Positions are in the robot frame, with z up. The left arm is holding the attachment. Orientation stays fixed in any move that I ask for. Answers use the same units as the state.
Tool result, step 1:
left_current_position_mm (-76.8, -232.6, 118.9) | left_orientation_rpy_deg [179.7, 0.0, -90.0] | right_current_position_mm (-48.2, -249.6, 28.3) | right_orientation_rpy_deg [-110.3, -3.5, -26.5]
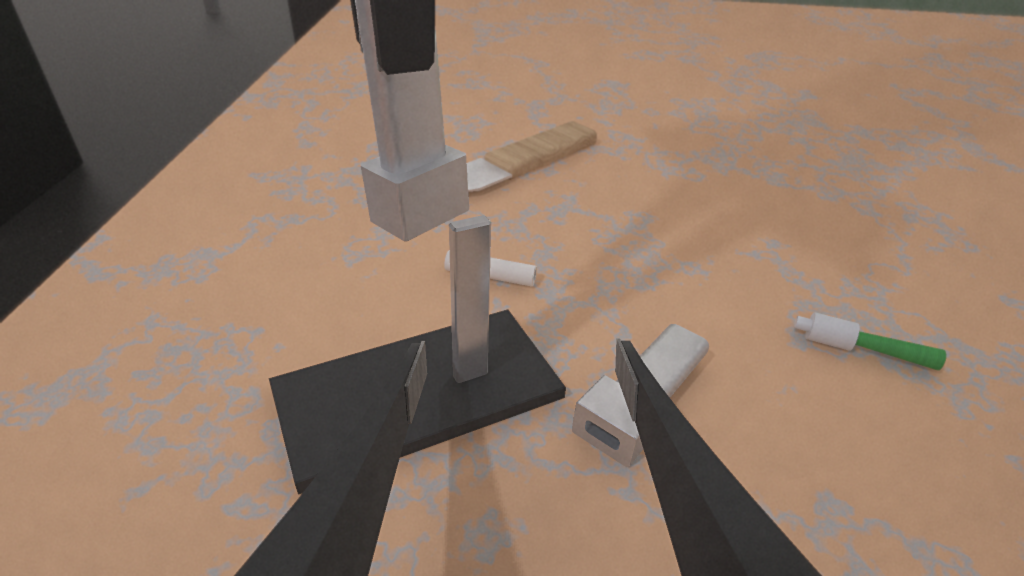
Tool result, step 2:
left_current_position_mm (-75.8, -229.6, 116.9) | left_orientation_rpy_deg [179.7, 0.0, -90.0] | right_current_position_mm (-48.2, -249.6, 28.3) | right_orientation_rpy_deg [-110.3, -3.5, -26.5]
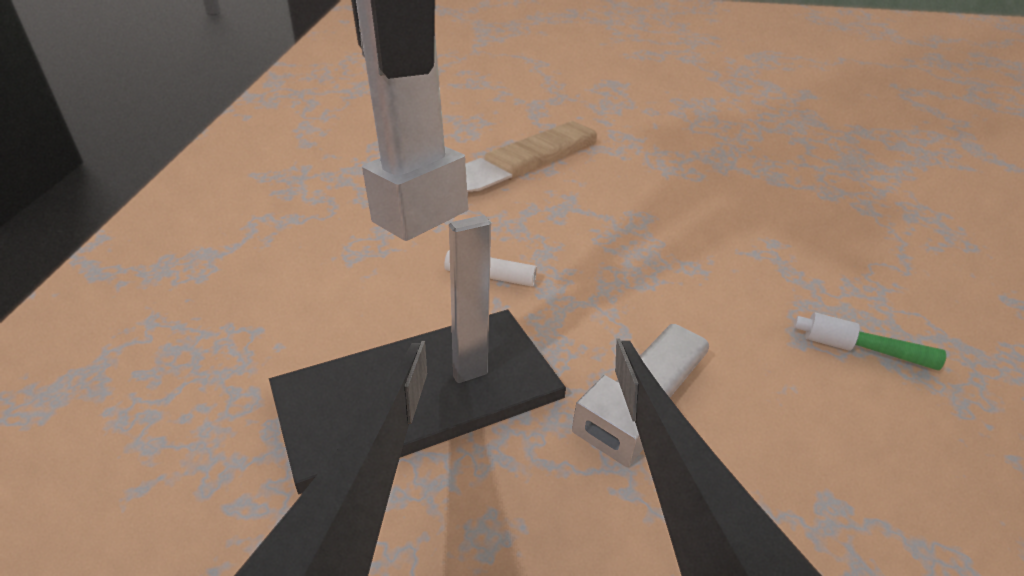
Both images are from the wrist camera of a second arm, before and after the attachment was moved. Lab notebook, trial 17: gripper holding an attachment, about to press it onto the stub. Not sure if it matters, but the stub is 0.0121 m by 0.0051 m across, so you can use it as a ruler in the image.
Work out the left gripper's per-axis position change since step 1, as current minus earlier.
(1.0, 3.0, -2.0)
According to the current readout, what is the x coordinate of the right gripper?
-48.2 mm
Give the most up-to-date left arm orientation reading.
[179.7, 0.0, -90.0]
